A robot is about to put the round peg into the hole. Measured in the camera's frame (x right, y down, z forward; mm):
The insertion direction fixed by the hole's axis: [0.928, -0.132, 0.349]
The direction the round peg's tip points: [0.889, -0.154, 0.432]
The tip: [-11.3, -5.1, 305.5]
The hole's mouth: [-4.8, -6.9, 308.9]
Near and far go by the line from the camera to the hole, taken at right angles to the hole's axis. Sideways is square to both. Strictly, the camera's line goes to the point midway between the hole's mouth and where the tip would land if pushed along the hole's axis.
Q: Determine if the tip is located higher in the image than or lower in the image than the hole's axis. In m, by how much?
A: 0.001 m lower
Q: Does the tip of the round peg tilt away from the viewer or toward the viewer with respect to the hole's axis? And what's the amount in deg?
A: 5.2° away
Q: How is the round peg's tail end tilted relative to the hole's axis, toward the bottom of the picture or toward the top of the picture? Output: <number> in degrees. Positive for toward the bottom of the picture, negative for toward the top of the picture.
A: +1.4
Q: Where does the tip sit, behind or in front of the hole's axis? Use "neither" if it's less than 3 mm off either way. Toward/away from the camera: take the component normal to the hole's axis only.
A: neither
